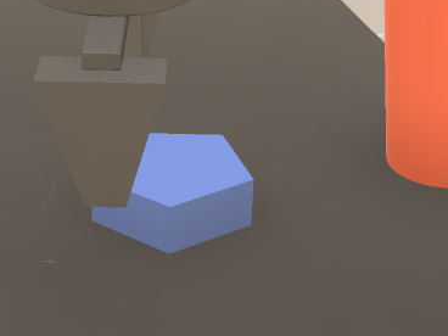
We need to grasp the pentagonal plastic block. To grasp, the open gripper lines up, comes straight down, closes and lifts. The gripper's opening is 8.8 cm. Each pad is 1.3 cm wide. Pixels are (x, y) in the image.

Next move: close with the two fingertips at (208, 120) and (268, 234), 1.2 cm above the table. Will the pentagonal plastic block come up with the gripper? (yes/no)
yes
